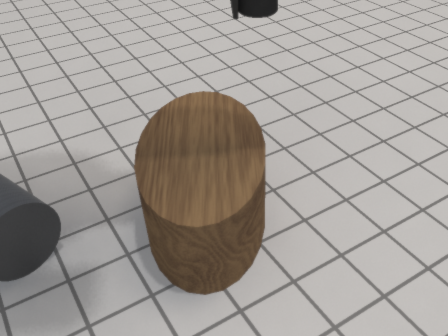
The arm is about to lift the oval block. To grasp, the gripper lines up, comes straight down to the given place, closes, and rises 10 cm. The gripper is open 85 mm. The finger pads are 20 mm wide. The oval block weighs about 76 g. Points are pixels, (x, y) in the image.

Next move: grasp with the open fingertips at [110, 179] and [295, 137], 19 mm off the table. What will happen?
It's held firmly, and lifts cleanly.
